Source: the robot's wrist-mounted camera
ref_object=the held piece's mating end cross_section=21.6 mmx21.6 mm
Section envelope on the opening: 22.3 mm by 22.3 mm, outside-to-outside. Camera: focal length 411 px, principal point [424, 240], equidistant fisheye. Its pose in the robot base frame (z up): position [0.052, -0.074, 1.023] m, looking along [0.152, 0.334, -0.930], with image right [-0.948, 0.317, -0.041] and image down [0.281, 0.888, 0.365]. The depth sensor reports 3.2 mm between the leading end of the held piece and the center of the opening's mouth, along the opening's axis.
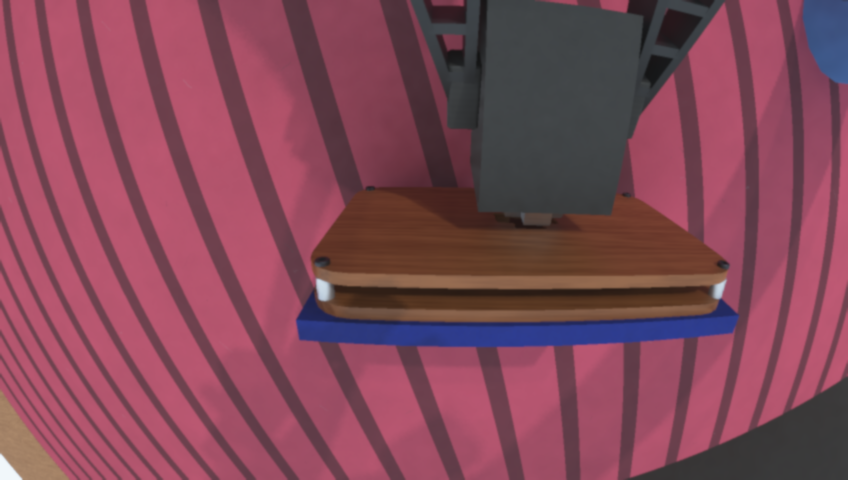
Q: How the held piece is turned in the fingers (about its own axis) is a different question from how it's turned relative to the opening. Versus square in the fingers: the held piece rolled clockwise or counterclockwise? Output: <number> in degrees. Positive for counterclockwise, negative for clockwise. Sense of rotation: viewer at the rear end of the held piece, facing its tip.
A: 0
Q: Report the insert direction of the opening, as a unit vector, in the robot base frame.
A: [0.32, 0.95, 0.00]
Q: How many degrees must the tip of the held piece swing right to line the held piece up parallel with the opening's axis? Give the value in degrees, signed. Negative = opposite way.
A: 2
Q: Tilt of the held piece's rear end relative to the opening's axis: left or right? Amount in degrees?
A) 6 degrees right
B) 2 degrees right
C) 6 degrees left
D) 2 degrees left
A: B
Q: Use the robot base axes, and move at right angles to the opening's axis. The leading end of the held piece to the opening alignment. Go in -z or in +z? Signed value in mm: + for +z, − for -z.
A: -1.4
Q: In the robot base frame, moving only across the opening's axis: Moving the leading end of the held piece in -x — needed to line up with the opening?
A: no
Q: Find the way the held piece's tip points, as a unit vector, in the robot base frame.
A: [0.31, 0.93, -0.19]
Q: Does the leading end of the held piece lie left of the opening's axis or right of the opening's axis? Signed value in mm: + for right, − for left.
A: 1.9
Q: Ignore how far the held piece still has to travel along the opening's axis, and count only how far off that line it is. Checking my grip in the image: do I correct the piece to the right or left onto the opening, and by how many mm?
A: Left, 1.9 mm
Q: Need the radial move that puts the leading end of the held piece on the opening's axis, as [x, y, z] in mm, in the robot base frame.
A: [1.5, -0.5, -1.4]
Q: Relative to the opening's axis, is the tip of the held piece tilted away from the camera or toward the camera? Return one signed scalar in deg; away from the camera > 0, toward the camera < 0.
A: 10
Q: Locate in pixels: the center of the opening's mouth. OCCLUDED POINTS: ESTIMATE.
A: [525, 218]
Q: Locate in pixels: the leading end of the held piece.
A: [531, 211]
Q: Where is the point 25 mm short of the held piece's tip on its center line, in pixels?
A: [539, 146]
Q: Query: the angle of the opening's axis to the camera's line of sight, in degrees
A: 72
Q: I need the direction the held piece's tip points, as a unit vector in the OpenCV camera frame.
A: [0.01, 0.85, 0.53]
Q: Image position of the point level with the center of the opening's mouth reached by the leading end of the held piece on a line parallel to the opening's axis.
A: [530, 219]
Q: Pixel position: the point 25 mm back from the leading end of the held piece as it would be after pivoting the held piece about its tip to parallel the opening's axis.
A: [535, 143]
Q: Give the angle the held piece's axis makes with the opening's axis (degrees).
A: 11
